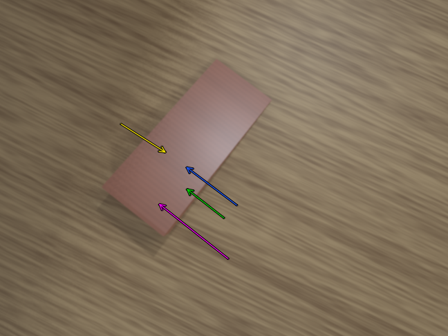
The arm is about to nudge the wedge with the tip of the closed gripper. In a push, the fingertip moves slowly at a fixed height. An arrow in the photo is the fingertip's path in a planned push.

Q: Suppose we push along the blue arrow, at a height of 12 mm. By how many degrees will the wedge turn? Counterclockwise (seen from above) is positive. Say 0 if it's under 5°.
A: 0
